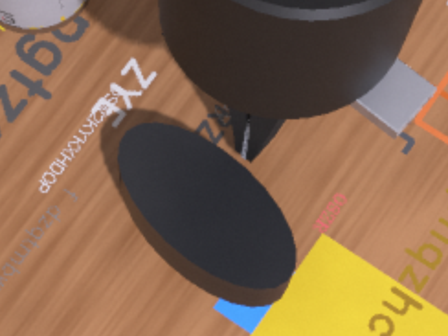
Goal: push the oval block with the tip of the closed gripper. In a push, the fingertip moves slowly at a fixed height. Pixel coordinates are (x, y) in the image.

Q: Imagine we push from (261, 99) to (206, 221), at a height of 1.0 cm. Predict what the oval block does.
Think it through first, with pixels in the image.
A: In the image, it goes mostly down.
The center of mass is at (204, 215).
The push's line passes through the center of mass.
Pushing down, through the center of mass, slides it with almost no turn.
Answer: It slides along with almost no turn.
